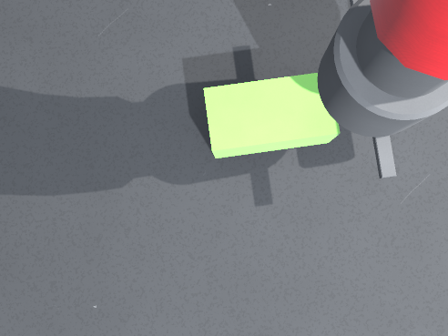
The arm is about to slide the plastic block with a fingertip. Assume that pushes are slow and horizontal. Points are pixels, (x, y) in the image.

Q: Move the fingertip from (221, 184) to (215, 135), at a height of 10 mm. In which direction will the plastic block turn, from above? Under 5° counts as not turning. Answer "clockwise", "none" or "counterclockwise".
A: clockwise
